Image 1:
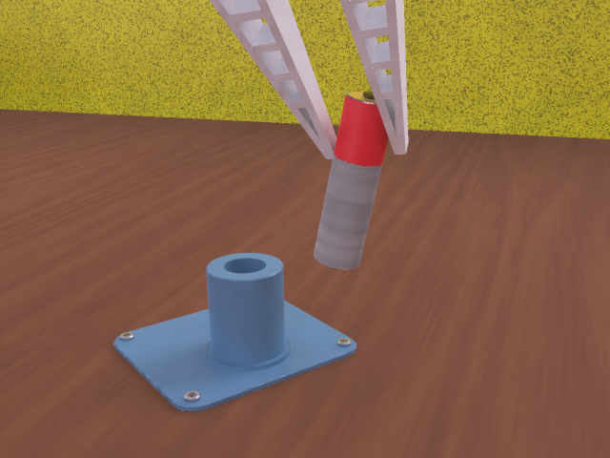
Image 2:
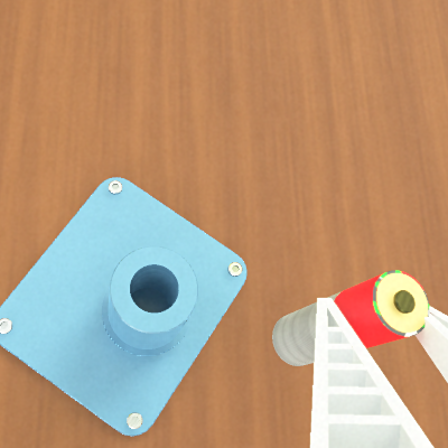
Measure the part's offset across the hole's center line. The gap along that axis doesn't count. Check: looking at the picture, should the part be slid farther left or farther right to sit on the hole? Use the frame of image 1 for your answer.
Farther left

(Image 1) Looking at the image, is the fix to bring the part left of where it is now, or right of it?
The fix is to bring it left.

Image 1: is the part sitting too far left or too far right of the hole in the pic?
too far right

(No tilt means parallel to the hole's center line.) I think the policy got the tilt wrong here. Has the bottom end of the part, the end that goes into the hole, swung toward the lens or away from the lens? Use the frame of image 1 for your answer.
away

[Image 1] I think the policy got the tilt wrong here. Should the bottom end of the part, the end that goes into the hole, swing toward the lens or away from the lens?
toward

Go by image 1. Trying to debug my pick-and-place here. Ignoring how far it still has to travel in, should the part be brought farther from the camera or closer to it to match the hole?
Farther

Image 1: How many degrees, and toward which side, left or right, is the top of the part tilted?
11 degrees, right

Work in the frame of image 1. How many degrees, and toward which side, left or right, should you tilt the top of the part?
11 degrees, left
